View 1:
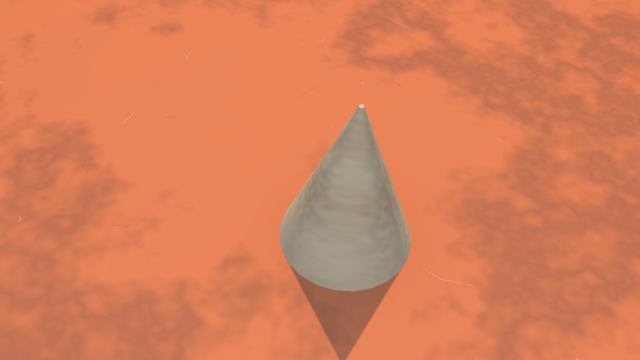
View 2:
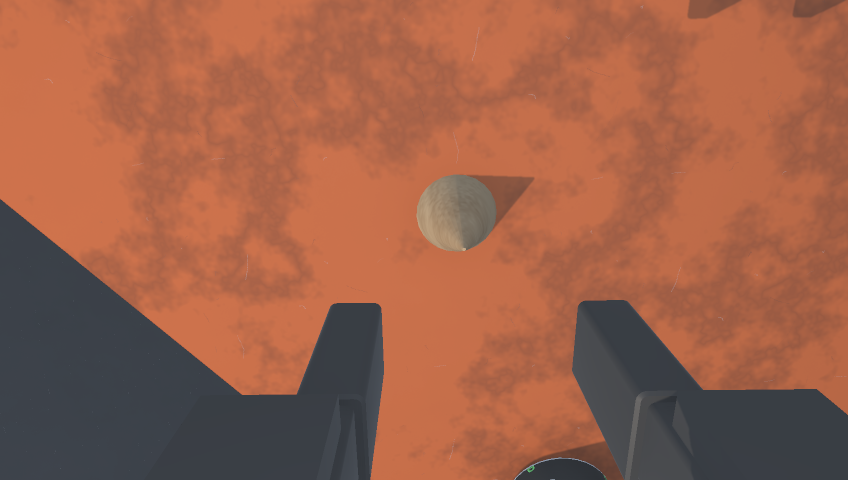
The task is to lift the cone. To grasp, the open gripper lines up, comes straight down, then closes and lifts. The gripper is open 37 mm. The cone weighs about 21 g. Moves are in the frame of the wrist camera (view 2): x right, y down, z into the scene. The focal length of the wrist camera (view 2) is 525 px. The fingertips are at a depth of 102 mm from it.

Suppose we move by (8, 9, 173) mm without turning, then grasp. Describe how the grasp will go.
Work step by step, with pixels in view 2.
Open fingertips: (424, 293) and (494, 292)
Their height above the table: 42 mm
Way in: clear.
Between the pads: nothing. They close 17 mm to the side of it.
Answer: The fingers miss it, and close on air.

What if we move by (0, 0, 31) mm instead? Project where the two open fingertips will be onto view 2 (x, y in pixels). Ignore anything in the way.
(392, 316) and (538, 315)

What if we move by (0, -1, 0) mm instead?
(383, 335) and (574, 333)

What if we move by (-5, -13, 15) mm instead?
(364, 268) and (530, 266)

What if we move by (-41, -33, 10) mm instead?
(195, 174) and (369, 172)

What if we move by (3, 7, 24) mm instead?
(402, 350) and (556, 348)

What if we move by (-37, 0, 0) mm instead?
(193, 340) and (384, 338)
